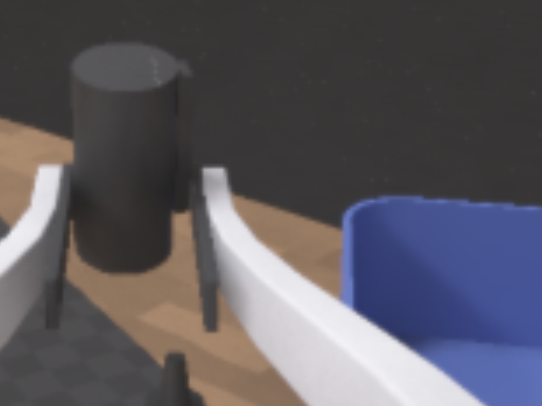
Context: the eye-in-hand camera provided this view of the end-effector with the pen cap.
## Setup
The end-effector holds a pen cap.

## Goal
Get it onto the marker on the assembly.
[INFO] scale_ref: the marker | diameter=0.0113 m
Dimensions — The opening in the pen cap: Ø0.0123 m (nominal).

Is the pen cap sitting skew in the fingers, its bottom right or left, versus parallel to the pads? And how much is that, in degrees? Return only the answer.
0 deg
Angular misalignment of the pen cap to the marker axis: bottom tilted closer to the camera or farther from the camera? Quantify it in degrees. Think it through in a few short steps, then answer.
If it were straight, the pen cap would be seen about 65° from end-on
It's seen about 54° from end-on
Its upper end leans 65 - 54 = 11° closer to the camera, so its bottom points farther from the camera
So: 11 deg farther
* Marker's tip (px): (175, 356)
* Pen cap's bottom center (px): (123, 245)
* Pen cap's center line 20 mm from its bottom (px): (124, 140)
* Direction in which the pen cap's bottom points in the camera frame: [0.02, 0.91, 0.40]
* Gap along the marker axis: 19.8 mm
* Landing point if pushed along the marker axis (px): (123, 355)
